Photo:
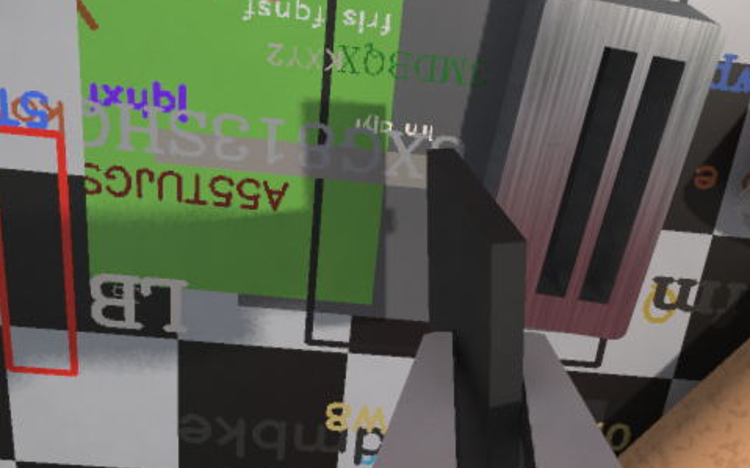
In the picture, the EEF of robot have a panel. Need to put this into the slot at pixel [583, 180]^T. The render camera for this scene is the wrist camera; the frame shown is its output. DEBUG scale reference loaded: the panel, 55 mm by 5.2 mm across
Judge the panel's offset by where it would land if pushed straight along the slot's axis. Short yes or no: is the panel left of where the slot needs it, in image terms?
Yes

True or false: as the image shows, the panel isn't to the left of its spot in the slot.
False

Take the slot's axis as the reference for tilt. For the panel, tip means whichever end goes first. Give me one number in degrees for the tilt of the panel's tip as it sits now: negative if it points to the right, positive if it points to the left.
+10.6°

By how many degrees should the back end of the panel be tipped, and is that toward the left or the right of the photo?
10.6°, toward the left.

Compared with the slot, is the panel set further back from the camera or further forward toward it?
Further back

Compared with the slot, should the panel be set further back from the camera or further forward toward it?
Further forward

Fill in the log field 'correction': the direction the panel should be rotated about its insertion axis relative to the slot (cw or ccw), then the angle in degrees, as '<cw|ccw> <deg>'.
cw 11.3
